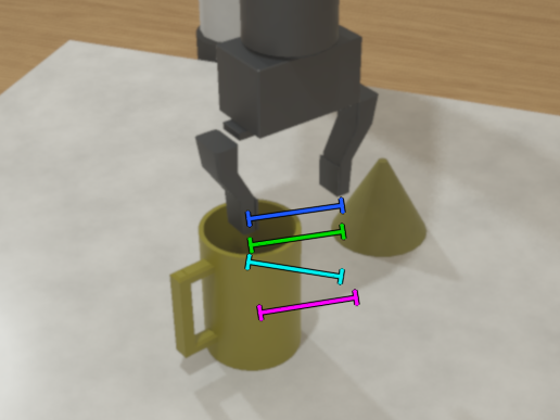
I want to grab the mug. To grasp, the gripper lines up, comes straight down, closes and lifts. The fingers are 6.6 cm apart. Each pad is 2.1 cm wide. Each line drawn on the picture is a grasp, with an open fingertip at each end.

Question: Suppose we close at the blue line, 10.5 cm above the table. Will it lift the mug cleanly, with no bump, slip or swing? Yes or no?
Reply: No
